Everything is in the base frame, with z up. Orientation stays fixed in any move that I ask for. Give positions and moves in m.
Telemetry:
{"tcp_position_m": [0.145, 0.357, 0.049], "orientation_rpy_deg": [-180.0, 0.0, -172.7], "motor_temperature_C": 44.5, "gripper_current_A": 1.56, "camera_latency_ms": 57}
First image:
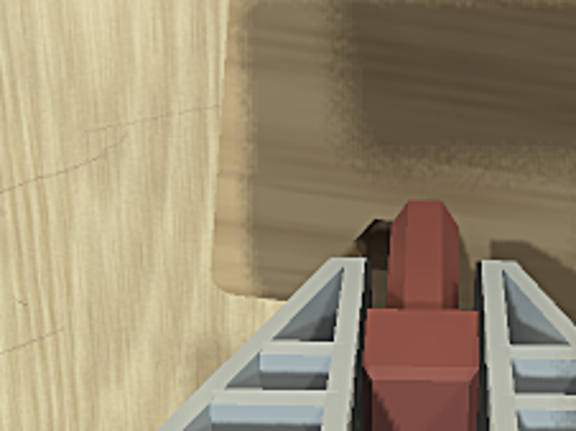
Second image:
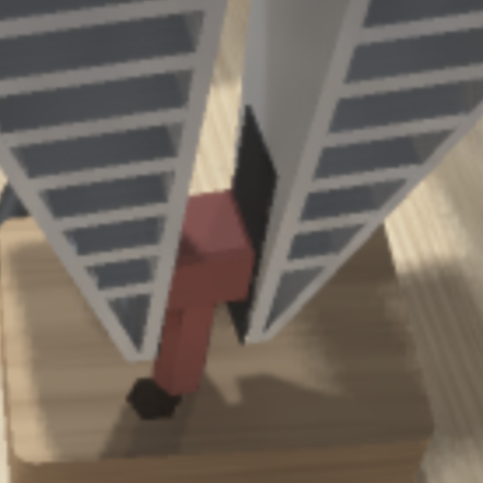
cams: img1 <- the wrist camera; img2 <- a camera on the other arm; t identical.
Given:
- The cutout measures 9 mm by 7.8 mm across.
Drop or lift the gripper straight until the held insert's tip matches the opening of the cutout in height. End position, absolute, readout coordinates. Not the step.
[0.145, 0.357, 0.049]
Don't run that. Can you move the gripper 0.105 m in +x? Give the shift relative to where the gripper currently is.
[0.105, 0.000, 0.000]
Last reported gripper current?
1.56 A
